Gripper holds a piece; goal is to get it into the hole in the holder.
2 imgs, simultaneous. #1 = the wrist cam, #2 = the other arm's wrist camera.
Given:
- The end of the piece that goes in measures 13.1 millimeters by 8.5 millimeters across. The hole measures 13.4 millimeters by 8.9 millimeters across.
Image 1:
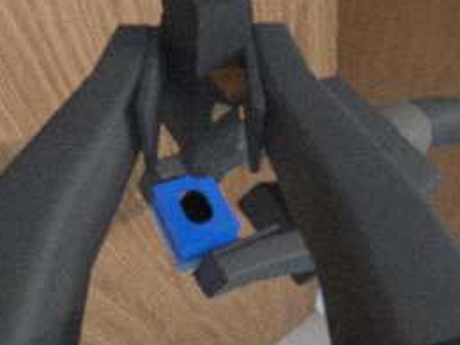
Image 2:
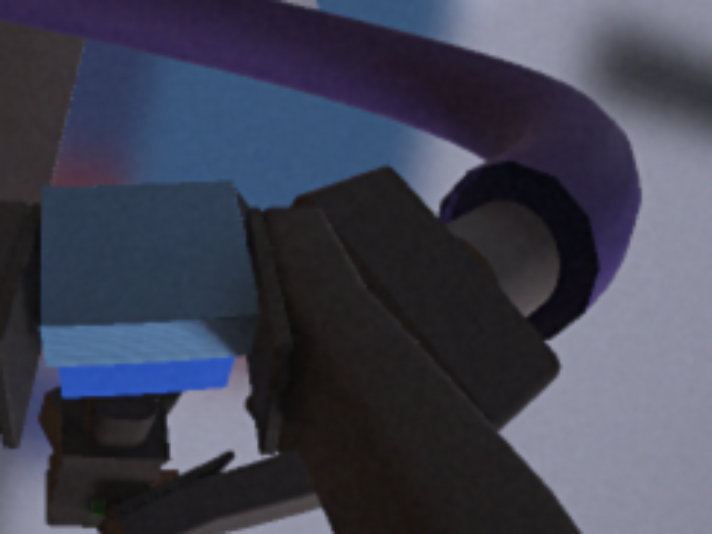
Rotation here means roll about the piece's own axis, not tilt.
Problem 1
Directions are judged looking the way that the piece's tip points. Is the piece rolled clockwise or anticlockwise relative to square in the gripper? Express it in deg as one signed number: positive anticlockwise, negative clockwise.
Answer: 27

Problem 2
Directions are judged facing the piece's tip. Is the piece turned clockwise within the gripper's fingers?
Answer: Yes
